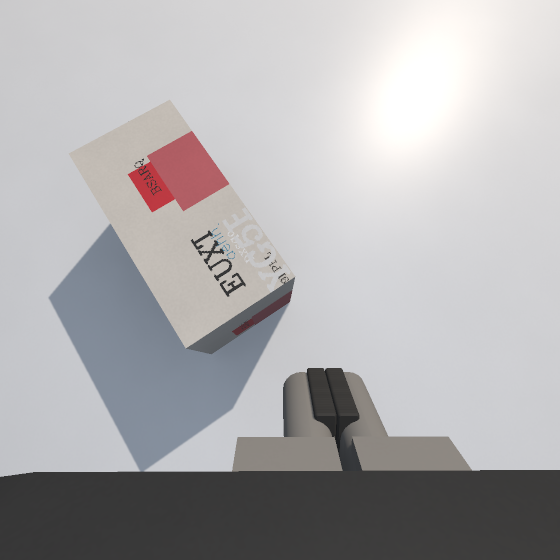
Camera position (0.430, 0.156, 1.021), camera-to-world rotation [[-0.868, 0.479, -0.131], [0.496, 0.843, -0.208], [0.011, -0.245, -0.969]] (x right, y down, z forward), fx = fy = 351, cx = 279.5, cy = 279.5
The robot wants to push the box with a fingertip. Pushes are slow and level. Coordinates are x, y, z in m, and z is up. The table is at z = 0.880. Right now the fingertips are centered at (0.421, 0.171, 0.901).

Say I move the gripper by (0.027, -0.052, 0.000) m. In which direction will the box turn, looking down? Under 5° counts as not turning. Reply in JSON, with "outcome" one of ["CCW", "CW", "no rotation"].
{"outcome": "CW"}

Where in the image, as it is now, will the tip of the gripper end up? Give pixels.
(179, 298)

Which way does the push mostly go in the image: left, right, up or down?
left

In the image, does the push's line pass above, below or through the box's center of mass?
Below it
